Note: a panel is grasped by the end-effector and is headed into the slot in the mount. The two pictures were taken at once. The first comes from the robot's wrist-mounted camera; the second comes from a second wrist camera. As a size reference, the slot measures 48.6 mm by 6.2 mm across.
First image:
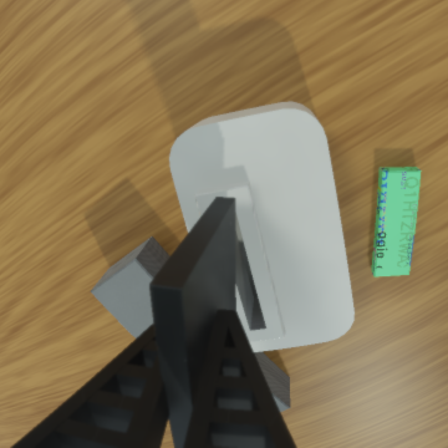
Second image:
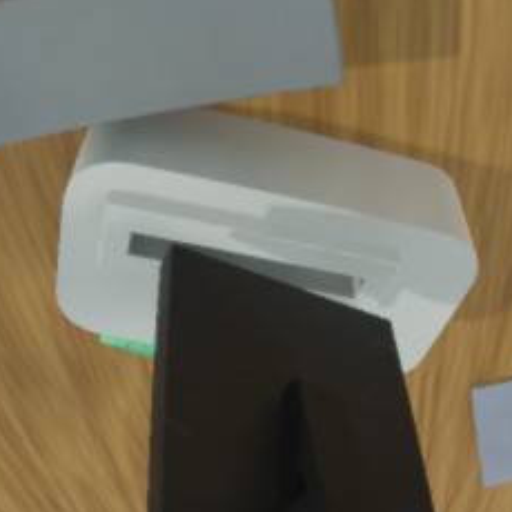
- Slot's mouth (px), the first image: (242, 273)
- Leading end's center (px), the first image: (226, 270)
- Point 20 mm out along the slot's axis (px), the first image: (235, 307)
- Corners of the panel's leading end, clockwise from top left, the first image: (216, 196), (235, 197), (236, 333), (219, 332)
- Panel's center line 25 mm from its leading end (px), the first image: (209, 313)
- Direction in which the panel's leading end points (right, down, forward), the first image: [0.07, -0.16, 0.98]
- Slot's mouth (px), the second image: (247, 266)
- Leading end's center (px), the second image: (281, 293)
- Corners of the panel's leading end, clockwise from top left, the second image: (172, 242), (390, 319), (374, 336), (159, 264)
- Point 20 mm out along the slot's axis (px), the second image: (244, 342)
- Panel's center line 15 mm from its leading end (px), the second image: (288, 352)
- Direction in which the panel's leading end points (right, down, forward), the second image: [-0.08, -0.72, 0.69]
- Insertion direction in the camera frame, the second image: [-0.02, -0.74, 0.68]
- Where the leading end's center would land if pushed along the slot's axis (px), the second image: (281, 263)
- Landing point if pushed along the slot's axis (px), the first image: (230, 258)

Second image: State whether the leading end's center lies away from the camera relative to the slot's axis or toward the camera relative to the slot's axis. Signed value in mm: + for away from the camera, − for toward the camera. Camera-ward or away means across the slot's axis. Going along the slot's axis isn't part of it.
-1

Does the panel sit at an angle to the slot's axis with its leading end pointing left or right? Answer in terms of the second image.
Left

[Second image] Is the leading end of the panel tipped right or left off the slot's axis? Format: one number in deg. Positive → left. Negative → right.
3.6

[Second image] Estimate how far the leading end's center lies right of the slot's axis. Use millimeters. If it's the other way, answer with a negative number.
7

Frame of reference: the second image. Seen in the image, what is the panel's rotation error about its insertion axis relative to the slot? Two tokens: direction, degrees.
clockwise 13.1

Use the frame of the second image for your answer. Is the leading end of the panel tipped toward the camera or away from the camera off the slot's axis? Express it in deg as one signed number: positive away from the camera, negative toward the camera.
1.1

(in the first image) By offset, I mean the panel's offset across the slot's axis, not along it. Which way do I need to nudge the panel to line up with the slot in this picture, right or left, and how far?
Right, 5 mm
